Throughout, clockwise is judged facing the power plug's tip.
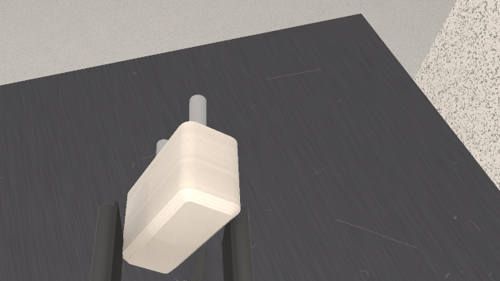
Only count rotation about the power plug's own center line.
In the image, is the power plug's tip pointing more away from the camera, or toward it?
Away

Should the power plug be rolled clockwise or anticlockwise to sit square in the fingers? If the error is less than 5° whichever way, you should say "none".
Clockwise
